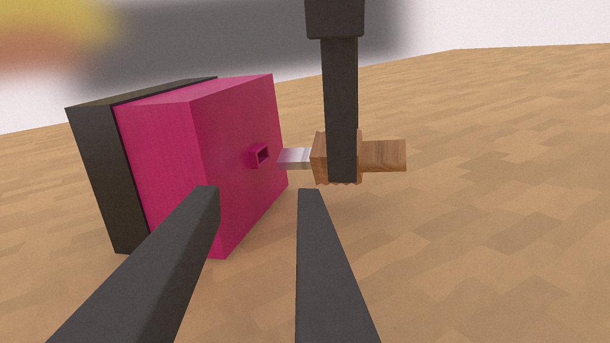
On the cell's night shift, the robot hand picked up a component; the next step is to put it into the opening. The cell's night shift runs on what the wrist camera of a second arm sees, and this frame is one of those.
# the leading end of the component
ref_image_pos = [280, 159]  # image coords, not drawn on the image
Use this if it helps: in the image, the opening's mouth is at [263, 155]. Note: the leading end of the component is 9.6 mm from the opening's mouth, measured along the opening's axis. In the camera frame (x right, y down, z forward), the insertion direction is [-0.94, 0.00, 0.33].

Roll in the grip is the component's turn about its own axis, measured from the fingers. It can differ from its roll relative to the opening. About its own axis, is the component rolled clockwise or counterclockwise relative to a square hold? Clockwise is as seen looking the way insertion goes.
counterclockwise

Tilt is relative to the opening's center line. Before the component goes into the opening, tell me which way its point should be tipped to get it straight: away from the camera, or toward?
Away

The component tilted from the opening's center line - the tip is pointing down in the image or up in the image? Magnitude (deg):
down, 1 degree

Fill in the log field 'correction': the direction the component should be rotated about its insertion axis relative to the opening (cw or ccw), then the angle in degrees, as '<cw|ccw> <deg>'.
cw 21

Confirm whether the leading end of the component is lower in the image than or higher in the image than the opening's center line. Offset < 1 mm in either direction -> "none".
lower

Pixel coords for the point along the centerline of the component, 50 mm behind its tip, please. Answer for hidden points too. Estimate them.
[372, 156]

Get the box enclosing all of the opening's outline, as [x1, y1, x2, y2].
[257, 146, 269, 164]

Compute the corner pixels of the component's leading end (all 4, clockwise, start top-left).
[281, 148], [283, 155], [278, 169], [276, 162]

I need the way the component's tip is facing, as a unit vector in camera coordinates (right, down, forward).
[-0.96, 0.02, 0.27]

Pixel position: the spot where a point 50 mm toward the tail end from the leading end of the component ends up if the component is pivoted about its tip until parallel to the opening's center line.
[371, 158]

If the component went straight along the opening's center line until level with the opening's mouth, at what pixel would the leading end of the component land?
[264, 159]
